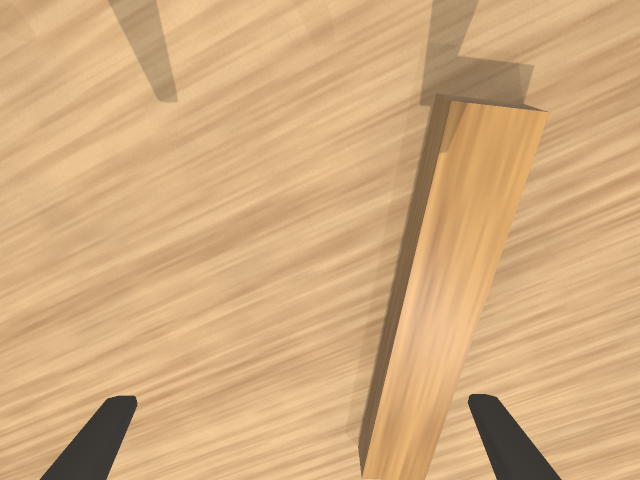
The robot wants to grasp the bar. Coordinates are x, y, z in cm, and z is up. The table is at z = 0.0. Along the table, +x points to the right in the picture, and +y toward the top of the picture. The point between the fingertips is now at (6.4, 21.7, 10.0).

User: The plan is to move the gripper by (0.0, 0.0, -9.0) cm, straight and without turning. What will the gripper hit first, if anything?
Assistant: The bar

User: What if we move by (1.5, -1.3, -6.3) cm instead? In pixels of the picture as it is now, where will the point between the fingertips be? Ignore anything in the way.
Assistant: (342, 308)

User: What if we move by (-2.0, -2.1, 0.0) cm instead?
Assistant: (240, 452)

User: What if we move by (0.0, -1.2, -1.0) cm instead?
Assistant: (305, 404)
